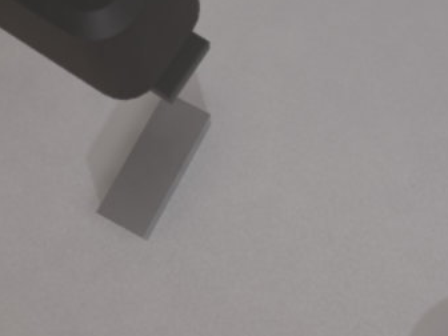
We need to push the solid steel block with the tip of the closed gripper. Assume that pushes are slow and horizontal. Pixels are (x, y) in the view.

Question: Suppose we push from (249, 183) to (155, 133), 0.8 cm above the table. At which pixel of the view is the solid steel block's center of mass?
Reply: (156, 166)

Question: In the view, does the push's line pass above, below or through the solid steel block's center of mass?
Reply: Above it

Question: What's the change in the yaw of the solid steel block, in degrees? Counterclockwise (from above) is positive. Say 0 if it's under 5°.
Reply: 50
